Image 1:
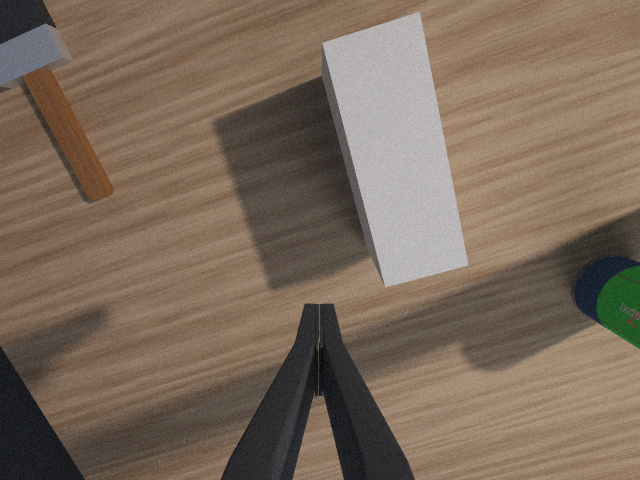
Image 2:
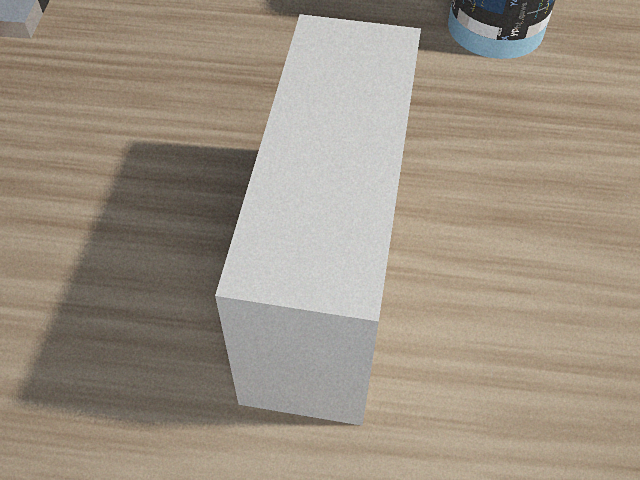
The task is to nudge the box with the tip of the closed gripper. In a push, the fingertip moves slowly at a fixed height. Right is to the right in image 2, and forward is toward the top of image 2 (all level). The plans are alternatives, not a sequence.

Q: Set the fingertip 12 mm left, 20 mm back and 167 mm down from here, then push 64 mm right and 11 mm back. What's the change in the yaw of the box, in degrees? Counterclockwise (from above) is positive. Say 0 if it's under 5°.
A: 20

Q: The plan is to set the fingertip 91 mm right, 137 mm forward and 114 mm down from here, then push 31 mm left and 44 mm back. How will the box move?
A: It slides, and turns counterclockwise by about 10° (seen from above).

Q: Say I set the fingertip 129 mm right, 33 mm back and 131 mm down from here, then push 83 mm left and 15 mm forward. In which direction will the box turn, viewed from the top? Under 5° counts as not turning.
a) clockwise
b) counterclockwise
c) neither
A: a

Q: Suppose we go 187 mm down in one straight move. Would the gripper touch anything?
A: No
